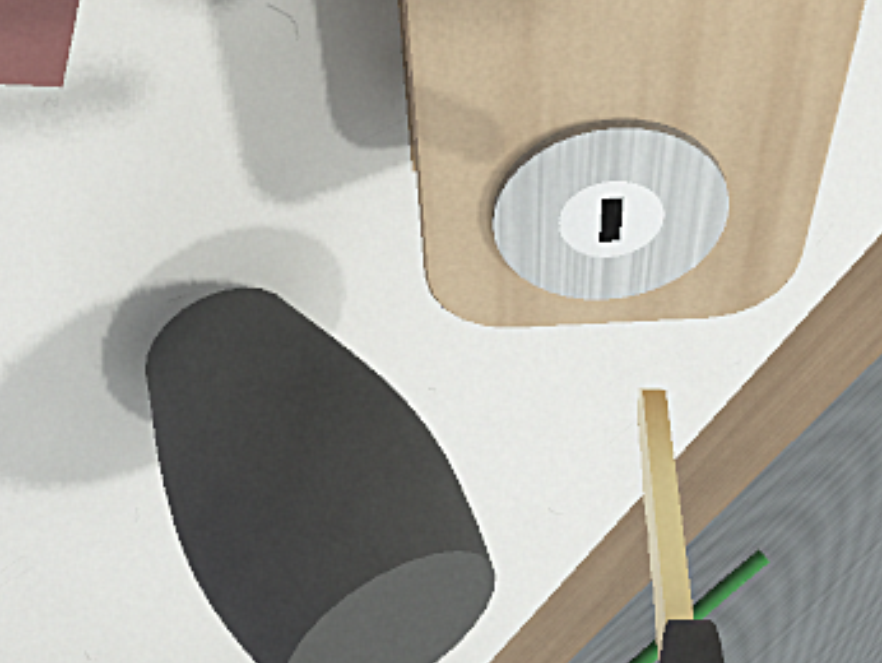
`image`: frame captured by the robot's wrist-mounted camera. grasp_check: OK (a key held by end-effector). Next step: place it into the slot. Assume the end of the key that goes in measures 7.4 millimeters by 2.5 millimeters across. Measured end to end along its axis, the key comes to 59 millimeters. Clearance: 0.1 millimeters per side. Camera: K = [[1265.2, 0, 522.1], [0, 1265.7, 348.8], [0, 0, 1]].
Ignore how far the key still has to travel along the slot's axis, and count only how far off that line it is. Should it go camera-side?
No.

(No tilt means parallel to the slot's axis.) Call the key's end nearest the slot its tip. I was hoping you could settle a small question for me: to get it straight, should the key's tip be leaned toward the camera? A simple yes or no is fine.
Yes

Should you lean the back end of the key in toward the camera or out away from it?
away

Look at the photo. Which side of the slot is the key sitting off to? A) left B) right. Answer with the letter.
B

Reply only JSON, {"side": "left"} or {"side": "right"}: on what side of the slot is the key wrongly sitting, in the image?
{"side": "right"}

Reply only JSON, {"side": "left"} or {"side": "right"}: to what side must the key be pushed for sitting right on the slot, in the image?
{"side": "left"}

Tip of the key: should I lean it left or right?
Left.

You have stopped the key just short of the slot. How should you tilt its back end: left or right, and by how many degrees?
Right, 2.6°

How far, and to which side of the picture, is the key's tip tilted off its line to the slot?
2.6° to the right
